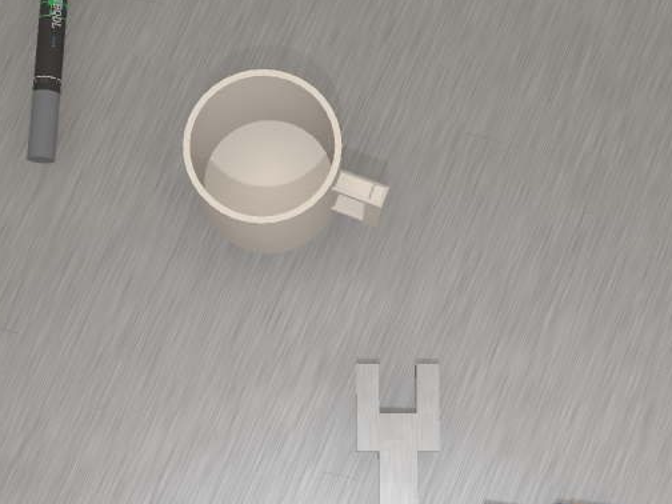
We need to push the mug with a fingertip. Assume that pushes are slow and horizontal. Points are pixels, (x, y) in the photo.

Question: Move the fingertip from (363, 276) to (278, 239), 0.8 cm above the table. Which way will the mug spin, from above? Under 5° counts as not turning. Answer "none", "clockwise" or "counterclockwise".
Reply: clockwise
